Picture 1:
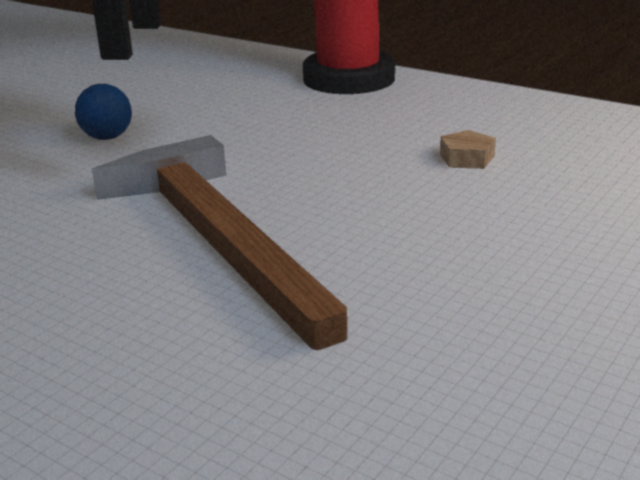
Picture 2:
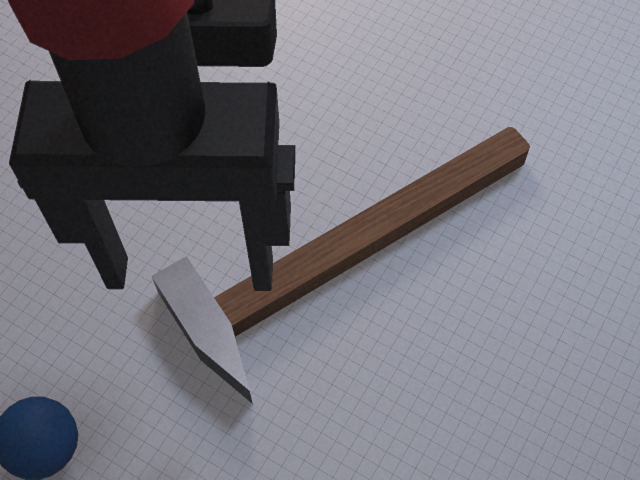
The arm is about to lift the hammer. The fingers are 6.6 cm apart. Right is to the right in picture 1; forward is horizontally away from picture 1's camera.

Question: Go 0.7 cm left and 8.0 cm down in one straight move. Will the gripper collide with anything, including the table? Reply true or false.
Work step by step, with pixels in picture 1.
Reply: Path of the gripper's tip: (133, 42) to (138, 150)
Height above the table: 10.7 cm to 2.8 cm
Nothing is in the way.
Answer: false
